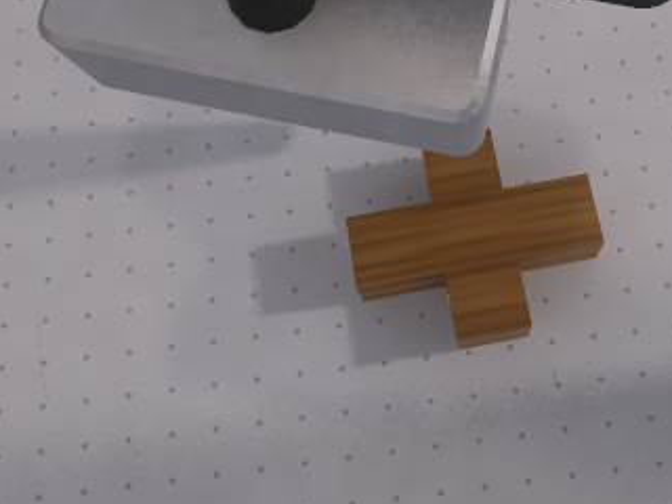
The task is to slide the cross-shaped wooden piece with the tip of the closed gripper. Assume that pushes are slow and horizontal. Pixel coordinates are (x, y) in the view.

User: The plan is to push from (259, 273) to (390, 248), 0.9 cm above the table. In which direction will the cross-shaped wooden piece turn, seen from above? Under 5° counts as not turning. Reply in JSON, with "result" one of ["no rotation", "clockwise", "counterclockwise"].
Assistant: {"result": "no rotation"}
